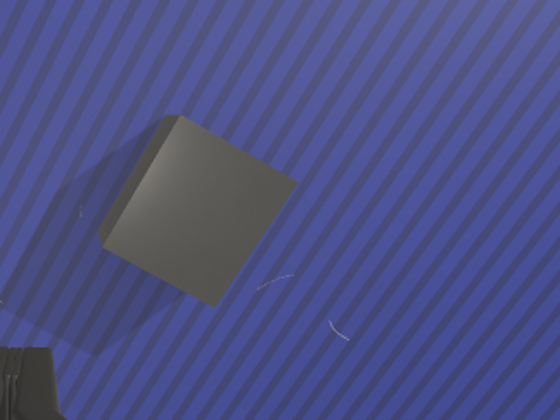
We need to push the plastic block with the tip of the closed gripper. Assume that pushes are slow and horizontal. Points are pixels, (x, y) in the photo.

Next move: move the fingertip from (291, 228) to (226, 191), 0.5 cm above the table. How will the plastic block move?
It slides, and turns counterclockwise by about 30° (seen from above).
